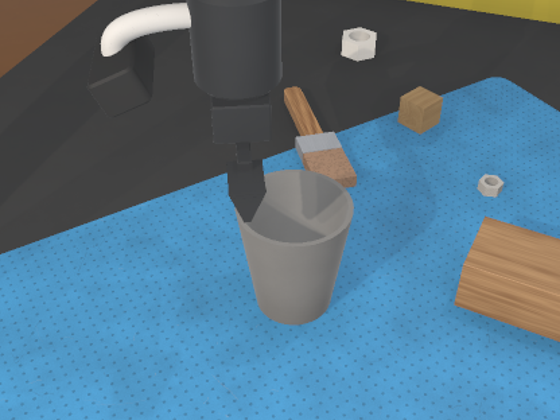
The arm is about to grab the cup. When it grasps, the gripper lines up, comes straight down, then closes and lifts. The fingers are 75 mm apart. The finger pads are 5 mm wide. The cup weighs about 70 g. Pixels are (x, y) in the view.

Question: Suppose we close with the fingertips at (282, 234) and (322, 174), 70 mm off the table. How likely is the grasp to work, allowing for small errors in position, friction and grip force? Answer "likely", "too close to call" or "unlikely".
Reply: likely
